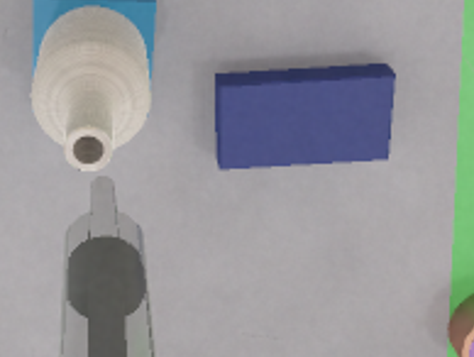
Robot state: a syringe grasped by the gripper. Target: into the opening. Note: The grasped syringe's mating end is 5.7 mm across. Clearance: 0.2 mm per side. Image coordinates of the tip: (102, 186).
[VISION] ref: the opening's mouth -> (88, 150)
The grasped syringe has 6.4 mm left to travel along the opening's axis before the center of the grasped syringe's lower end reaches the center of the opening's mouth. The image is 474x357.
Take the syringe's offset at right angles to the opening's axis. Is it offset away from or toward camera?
Away

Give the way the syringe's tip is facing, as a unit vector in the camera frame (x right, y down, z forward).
[-0.04, -0.48, 0.87]

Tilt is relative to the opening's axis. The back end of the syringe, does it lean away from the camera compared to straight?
Yes

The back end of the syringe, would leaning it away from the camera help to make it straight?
No

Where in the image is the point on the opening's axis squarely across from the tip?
(87, 163)

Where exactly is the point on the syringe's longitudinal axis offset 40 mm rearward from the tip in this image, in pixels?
(106, 307)

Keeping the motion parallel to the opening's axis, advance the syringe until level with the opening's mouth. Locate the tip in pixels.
(102, 171)

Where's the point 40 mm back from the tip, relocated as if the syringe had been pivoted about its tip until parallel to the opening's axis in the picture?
(100, 301)

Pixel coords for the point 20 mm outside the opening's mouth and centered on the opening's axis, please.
(85, 196)

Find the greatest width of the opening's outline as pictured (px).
31 px

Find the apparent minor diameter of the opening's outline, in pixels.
28 px

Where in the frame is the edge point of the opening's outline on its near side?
(88, 135)

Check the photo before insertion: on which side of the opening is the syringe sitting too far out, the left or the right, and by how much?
The right, 3.0 mm
